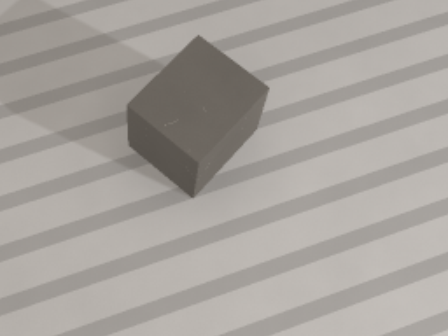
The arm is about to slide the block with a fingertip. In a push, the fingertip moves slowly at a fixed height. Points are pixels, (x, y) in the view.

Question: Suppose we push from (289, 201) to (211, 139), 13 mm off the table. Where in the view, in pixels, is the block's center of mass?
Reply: (195, 117)

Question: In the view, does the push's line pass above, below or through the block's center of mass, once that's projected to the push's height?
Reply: Through it

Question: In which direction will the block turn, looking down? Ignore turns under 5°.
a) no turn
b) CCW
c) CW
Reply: a
